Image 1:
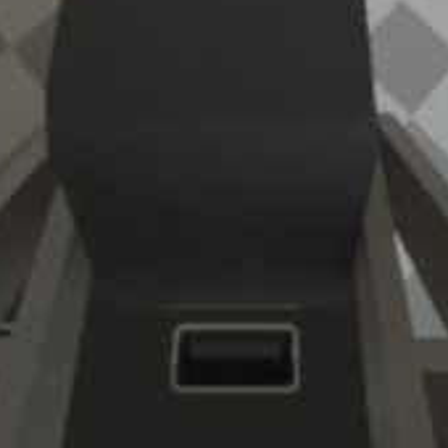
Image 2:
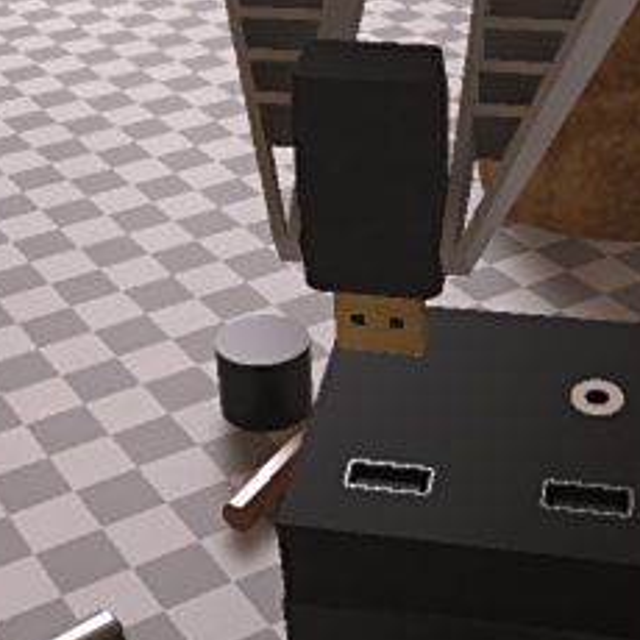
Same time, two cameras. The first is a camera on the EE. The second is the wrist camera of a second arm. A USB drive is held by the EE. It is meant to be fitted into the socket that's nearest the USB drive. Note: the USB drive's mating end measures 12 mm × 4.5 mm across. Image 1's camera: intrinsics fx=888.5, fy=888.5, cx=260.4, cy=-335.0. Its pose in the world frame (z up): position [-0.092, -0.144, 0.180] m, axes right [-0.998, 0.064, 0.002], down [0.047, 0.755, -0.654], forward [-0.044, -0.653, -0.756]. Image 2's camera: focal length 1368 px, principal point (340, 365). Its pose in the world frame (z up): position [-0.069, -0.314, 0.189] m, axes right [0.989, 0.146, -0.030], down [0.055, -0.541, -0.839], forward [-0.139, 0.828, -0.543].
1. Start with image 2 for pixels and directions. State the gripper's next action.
It's lined up and straight, so guide it straight in.
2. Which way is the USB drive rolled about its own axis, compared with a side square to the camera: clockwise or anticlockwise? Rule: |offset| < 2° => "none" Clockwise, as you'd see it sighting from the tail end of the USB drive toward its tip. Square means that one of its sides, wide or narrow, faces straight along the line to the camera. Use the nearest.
clockwise
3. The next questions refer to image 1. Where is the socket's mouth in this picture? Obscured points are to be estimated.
(235, 357)
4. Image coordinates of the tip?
(230, 277)
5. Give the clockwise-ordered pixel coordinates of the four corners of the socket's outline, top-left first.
(178, 328), (293, 328), (295, 387), (174, 386)
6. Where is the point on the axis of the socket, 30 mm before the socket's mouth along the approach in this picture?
(229, 268)
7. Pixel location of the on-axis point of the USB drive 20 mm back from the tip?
(224, 191)
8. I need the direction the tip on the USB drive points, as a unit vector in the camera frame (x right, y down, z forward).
[0.00, 0.76, 0.66]
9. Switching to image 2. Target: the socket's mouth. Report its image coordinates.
(389, 476)
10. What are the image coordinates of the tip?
(381, 342)
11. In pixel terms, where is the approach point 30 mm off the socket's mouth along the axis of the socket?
(381, 324)
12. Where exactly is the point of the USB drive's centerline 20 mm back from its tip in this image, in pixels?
(376, 224)
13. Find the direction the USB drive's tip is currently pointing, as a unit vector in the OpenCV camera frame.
[0.06, 0.75, 0.65]
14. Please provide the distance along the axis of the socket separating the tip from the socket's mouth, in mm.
27
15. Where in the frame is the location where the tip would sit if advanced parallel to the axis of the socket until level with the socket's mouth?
(388, 477)
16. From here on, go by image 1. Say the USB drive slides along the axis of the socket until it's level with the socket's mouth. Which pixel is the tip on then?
(235, 355)
